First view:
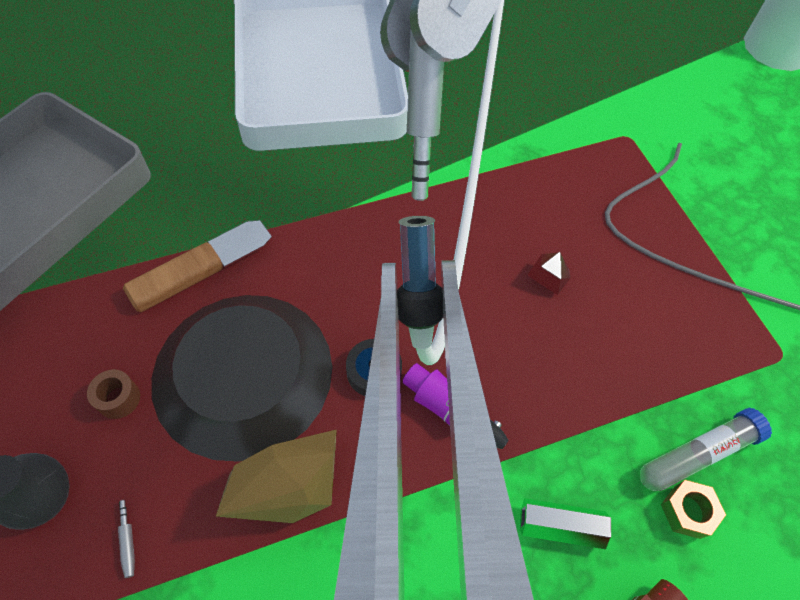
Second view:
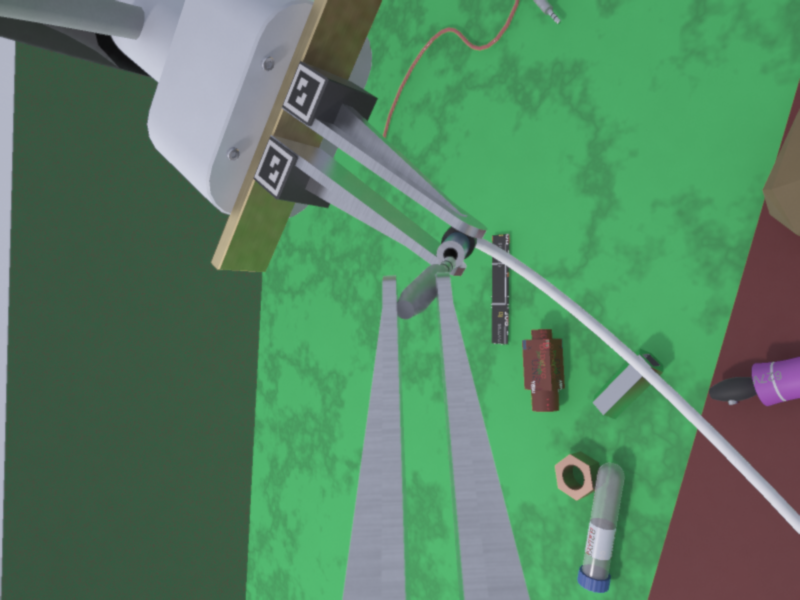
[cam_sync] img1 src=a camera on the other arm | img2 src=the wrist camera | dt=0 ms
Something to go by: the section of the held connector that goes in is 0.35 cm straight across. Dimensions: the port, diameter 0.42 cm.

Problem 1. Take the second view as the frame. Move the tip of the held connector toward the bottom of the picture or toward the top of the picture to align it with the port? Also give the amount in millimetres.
Up, 1.2 mm
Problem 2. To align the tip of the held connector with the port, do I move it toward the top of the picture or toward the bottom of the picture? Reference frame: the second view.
Up
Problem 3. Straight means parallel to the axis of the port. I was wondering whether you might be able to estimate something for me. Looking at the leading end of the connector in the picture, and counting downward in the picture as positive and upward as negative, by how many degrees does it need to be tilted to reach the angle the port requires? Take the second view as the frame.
+2.5°
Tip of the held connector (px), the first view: [419, 198]
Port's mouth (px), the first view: [416, 221]
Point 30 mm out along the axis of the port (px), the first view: [410, 73]
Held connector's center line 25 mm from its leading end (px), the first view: [425, 75]
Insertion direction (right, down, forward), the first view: [0.05, 0.91, 0.41]
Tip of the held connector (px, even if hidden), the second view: [450, 262]
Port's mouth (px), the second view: [450, 254]
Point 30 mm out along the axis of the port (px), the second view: [433, 281]
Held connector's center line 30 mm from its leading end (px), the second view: [418, 295]
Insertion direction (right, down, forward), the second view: [0.21, -0.27, 0.94]
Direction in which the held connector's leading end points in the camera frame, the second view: [0.32, -0.31, 0.90]
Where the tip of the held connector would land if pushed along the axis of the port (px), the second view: [452, 259]
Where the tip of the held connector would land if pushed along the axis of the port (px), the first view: [420, 219]
